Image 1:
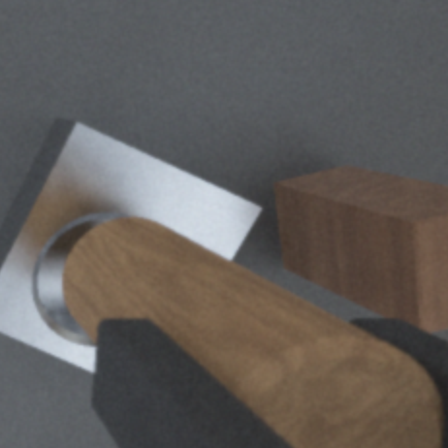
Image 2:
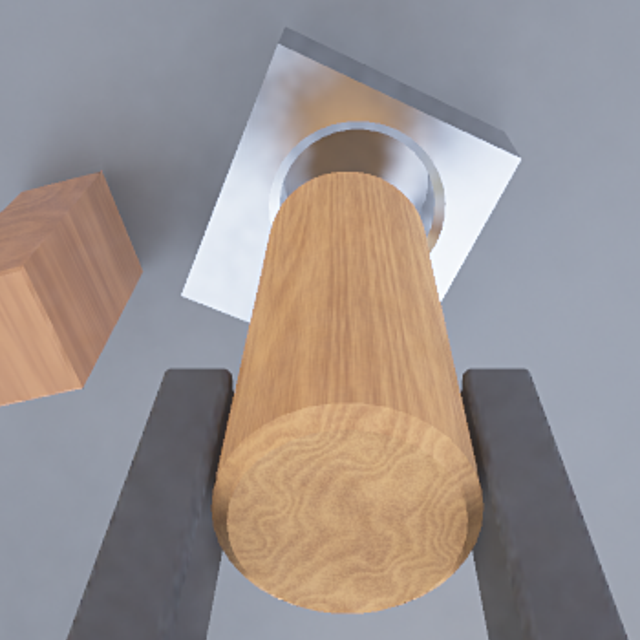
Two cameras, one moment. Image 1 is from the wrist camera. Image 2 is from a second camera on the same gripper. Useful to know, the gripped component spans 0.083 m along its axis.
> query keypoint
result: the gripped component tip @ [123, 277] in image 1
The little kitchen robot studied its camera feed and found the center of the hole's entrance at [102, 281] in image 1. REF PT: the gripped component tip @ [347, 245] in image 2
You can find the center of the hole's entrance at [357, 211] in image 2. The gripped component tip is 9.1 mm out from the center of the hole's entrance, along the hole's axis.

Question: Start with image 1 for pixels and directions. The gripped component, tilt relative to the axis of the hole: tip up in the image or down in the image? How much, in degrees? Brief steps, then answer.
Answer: Tip at [123, 277]
50 mm back along its center line: [218, 355]
If it were straight, that would be at [218, 355]
The difference has a component of 0.0 px down in the image
At about 5.36 px/mm, that's 0.0 / 5.36 = 0.0 mm
Its tail end leans asin(0.0 / 50) = 0° that way
=> 0°
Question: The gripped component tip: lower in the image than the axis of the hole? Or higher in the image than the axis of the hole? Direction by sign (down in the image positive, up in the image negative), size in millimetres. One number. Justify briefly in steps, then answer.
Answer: Tip at [123, 277], hole at [102, 281]
Gap along the axis ≈ 9.1 mm
Pushed straight in, it lands at [111, 267]
Its miss has a component of 14.3 px up in the image
Scale that way ≈ 3.79 px/mm
Offset = 14.3 / 3.79 = 3.8 mm
=> -3.8
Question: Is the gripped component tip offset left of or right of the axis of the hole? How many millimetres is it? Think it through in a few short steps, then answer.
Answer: Tip at [123, 277], hole at [102, 281]
Gap along the axis ≈ 9.1 mm
Pushed straight in, it lands at [111, 267]
Its miss has a component of 7.9 px right
Scale that way ≈ 3.95 px/mm
Offset = 7.9 / 3.95 = 2.0 mm
=> right, 2.0 mm
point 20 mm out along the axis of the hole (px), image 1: [129, 305]
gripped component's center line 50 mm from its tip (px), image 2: [347, 375]
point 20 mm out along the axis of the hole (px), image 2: [358, 248]
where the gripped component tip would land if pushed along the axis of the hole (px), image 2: [347, 228]
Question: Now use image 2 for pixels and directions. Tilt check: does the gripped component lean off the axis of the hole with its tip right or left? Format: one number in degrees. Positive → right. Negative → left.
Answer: 0
